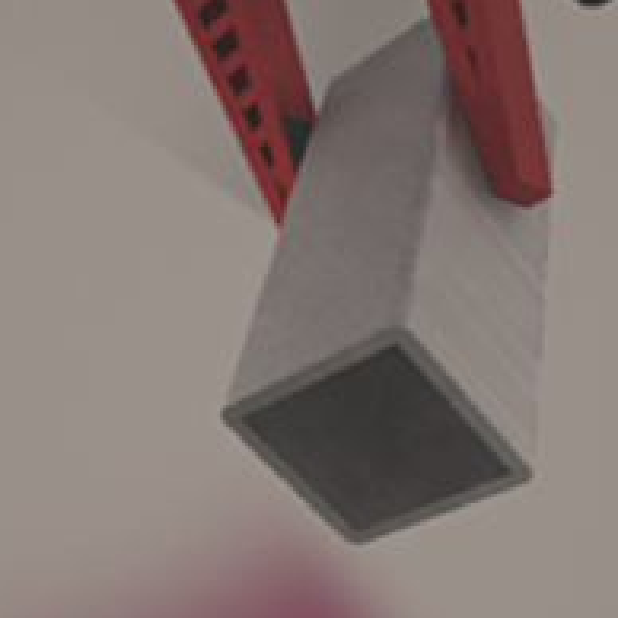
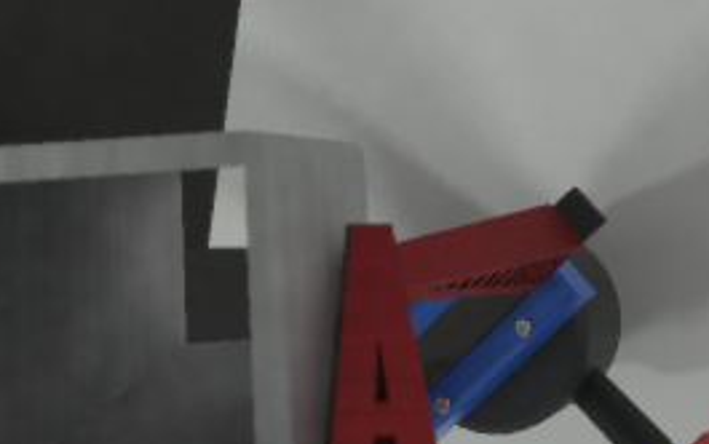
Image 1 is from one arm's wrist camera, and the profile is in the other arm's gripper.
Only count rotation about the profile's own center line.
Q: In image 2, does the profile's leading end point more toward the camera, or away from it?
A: away

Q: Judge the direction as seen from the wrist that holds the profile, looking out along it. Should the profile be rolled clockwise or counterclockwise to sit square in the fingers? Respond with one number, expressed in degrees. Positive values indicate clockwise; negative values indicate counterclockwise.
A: 4
